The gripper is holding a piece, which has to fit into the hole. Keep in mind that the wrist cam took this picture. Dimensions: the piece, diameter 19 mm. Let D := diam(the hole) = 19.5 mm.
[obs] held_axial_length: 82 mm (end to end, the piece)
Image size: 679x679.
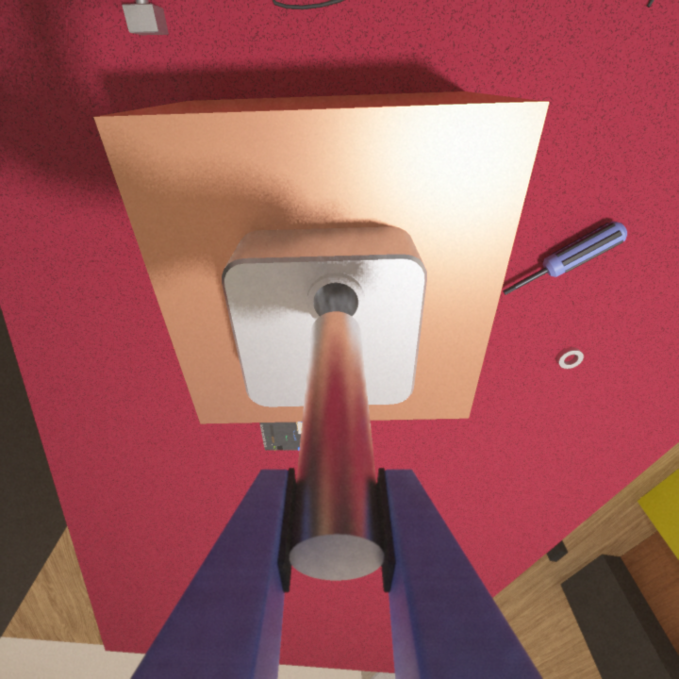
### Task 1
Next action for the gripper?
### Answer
It's lined up and straight, so push it straight in.
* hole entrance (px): (336, 303)
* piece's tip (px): (335, 333)
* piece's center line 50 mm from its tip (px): (336, 436)
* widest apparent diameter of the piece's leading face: 50 px
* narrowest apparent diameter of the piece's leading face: 42 px
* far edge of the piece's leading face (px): (335, 353)
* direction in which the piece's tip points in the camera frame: [0.00, -0.58, 0.81]
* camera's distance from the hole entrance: 16.2 cm
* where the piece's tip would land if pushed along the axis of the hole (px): (335, 303)
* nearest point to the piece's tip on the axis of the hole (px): (336, 333)
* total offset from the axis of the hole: 0 mm
